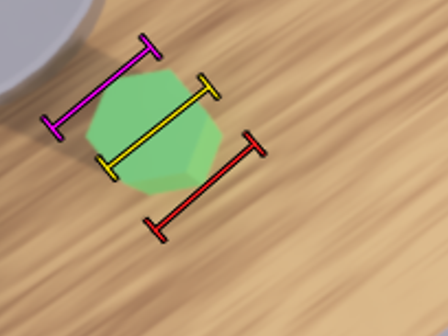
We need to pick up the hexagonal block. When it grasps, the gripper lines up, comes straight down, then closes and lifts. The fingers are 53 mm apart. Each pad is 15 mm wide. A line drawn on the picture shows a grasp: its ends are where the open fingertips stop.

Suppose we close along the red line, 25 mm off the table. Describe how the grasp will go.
A finger catches its edge, and pushes it aside.
